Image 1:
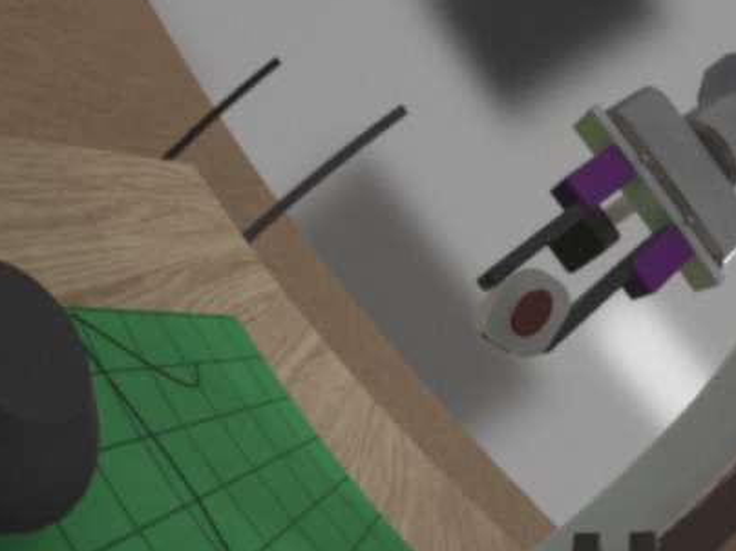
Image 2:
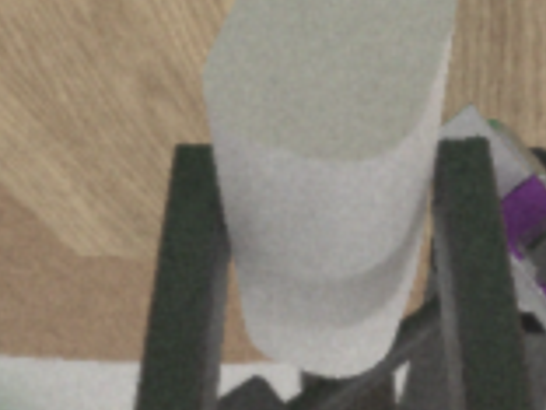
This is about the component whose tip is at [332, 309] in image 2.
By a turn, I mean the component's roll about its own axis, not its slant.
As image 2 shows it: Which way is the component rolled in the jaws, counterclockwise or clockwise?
Clockwise

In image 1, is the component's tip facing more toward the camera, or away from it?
Toward

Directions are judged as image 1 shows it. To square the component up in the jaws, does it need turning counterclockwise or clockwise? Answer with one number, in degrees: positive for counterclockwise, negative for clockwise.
-19

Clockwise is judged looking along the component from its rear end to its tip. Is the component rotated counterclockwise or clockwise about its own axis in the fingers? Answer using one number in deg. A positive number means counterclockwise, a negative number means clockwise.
-19
